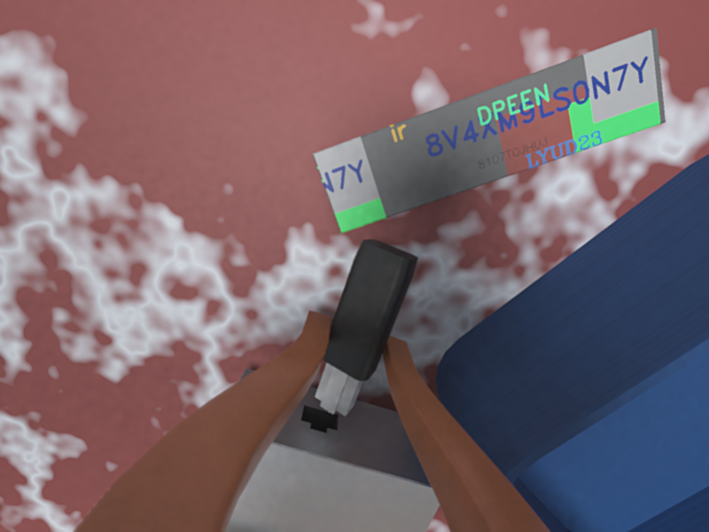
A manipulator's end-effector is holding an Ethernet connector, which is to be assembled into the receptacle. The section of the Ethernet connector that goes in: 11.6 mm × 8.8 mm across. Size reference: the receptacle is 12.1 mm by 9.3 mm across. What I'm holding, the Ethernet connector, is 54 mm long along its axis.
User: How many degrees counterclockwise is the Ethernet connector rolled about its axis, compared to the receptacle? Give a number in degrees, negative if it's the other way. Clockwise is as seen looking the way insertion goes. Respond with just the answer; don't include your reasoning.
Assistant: -25
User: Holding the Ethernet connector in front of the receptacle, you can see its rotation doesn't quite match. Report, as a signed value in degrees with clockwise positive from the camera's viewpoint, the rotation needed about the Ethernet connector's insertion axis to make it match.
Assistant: -25 degrees
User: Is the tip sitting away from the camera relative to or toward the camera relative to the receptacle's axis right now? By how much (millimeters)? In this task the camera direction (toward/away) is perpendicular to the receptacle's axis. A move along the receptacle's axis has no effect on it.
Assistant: 2.8 mm away
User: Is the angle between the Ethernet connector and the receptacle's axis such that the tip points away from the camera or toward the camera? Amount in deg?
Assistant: 1° toward
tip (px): [334, 401]
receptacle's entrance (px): [320, 417]
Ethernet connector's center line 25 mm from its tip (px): [358, 336]
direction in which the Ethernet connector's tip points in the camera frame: [-0.32, 0.92, 0.23]
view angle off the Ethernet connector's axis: 53°
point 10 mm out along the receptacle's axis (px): [329, 392]
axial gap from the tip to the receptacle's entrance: 5.2 mm
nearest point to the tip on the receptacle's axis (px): [325, 404]
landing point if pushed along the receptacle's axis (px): [329, 414]
